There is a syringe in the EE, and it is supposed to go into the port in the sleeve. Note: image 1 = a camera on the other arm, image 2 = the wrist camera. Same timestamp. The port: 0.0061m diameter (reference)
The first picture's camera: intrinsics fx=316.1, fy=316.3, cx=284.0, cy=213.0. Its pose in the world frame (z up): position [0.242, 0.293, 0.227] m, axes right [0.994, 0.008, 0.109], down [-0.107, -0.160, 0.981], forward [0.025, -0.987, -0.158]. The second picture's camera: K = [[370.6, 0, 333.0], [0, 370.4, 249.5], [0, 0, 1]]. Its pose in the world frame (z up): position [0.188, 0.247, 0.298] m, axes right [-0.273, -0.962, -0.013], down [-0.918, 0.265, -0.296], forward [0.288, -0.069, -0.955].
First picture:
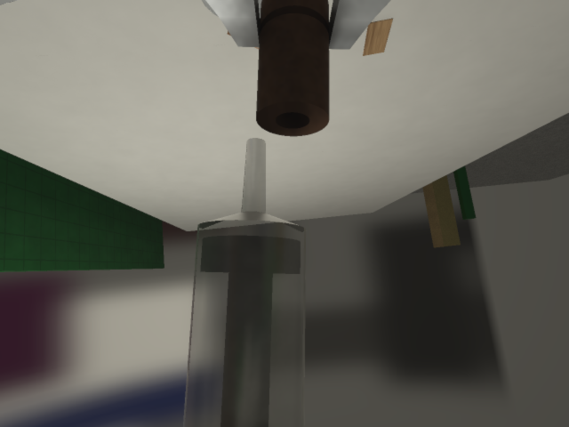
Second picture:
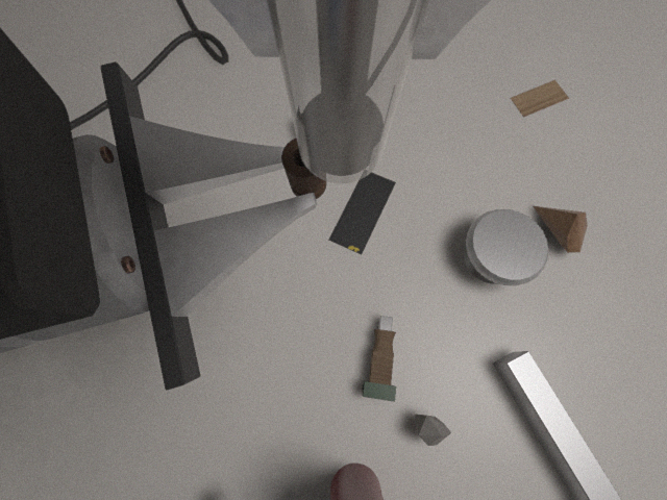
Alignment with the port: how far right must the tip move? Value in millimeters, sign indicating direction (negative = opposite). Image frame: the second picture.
-10.3
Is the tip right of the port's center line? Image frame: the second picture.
yes
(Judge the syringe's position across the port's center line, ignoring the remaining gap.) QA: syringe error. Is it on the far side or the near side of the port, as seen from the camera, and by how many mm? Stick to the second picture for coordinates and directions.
Near side, 5.2 mm
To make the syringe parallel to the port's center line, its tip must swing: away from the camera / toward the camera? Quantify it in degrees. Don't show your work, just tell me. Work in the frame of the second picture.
0°
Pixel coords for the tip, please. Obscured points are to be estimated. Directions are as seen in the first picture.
(256, 141)
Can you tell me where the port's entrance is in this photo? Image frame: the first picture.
(292, 120)
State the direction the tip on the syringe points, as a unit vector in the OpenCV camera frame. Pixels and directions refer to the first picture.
[0.02, -0.98, 0.18]
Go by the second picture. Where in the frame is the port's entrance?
(303, 157)
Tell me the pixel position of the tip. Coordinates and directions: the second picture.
(339, 170)
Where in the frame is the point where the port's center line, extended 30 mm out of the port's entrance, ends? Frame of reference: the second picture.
(291, 98)
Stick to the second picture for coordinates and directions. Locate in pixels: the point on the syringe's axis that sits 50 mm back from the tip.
(345, 51)
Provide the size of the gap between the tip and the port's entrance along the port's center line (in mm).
0.2 mm
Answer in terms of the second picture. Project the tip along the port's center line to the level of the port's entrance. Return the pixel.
(339, 171)
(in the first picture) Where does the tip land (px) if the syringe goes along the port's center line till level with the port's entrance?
(256, 141)
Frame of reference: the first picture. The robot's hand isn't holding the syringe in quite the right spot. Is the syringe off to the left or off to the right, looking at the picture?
It's off to the left.
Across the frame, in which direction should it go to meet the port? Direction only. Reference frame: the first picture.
right
